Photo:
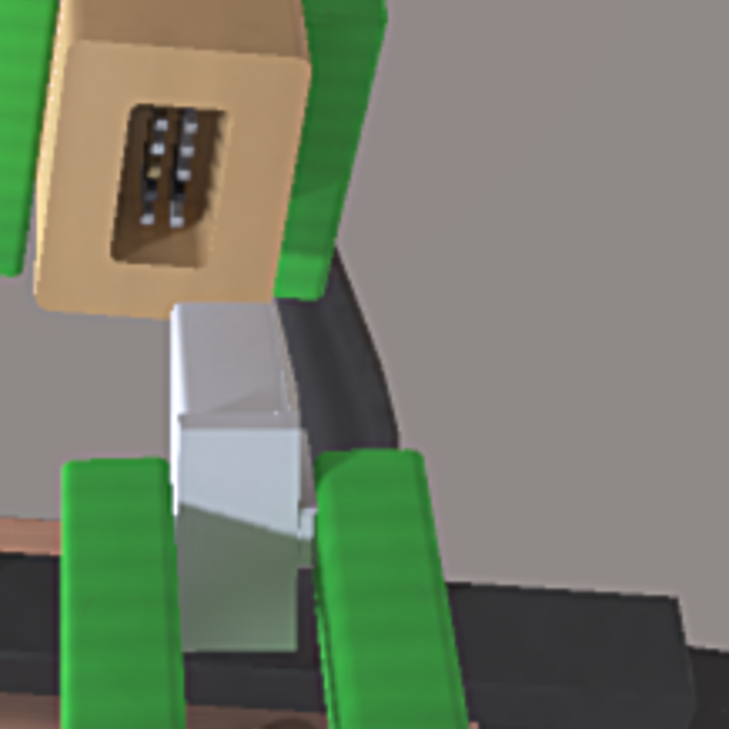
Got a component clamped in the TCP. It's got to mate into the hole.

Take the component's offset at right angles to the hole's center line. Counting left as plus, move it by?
2.5 mm
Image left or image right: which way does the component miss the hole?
Image right
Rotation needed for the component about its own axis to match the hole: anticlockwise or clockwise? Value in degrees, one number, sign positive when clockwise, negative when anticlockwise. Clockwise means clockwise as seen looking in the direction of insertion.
6
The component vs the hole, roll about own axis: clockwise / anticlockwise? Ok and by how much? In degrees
anticlockwise, 6 degrees
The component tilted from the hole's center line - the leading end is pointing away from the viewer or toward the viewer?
away
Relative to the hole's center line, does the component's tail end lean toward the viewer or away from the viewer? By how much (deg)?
toward, 14 degrees
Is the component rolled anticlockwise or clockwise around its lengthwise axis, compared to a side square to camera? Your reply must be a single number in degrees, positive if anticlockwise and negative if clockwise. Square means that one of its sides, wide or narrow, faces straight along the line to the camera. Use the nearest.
-6
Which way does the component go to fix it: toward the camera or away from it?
Toward the camera, 6.8 mm.
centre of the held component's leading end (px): [222, 392]
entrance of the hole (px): [170, 187]
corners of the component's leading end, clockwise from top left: [172, 300], [274, 300], [271, 482], [171, 483]
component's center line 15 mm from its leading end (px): [234, 514]
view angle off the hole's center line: 38 degrees
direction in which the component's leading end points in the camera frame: [-0.01, -0.26, 0.96]
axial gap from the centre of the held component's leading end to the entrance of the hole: 12.9 mm
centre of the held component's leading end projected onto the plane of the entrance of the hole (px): [212, 264]
